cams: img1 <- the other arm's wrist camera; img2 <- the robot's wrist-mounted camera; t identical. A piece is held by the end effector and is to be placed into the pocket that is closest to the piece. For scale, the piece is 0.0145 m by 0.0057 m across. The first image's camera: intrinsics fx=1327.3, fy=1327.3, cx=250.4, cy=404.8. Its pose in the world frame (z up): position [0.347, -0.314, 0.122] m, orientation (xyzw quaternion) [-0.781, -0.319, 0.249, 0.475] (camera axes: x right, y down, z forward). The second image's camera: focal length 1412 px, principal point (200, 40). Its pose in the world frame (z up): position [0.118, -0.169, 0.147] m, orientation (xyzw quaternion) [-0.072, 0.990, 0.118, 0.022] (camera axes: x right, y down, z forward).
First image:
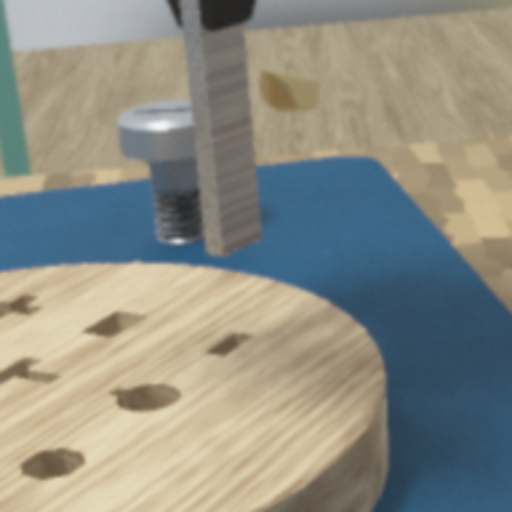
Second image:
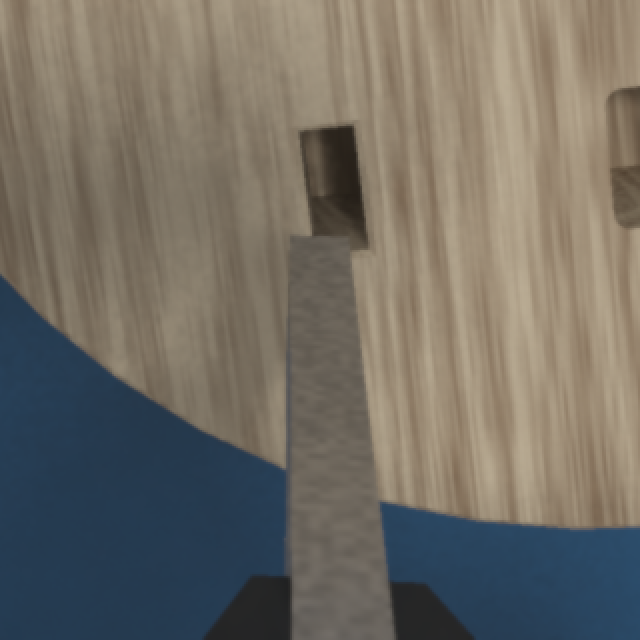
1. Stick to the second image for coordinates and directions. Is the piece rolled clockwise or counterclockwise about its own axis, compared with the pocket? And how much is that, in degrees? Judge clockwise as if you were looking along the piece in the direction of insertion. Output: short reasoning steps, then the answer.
Across its tip, its midline runs from (287, 303) to (345, 305)
Matched to the pocket, that would run from (288, 307) to (345, 301)
So it's rolled about 9° clockwise
Final answer: Clockwise, 9°
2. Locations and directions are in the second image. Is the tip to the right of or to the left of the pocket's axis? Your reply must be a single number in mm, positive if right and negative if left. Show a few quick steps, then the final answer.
Tip at (316, 304), pocket at (334, 192)
Gap along the axis ≈ 25.0 mm
Pushed straight in, it lands at (312, 214)
Its miss has a component of 23.5 px left
Scale that way ≈ 8.73 px/mm
Offset = 23.5 / 8.73 = 2.7 mm
Final answer: -2.7
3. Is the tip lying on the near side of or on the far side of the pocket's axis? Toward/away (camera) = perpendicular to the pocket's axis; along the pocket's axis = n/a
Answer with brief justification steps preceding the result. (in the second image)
The second image: tip at (316, 304), pocket at (334, 192)
The first image: tip at (234, 246), pocket at (229, 342)
Let g be the gap along the axis, d the offset away from the second image's camera, and s the offset to the right in the second image
s ≈ -2.7 mm
In the second image it looks 10.7 mm out along the axis: 0.33 g + 0.94 d + 0.02 s = 10.7
In the first image it looks 23.3 mm out along the axis: 0.93 g + 0.3 d + 0.23 s = 23.3
Solving: g = 24.8 mm, d = 2.7 mm
Final answer: Far side
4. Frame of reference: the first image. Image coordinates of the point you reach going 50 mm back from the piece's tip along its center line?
(214, 40)
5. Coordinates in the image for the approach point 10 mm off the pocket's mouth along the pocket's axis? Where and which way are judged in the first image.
(225, 305)
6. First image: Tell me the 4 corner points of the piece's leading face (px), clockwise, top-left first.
(206, 253), (244, 236), (262, 239), (223, 257)
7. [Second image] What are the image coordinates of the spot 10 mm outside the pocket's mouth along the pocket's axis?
(337, 223)
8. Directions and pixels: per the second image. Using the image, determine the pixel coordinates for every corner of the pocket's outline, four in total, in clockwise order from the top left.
(298, 132), (354, 126), (369, 251), (314, 257)
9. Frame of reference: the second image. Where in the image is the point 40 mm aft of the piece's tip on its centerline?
(328, 538)
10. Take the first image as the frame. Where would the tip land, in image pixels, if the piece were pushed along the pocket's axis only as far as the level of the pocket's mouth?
(243, 340)
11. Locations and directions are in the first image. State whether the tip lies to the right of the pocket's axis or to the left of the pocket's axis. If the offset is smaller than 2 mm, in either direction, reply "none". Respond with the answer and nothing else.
Right
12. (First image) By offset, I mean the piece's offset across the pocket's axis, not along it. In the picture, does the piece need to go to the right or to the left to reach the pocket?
It needs to go to the left.
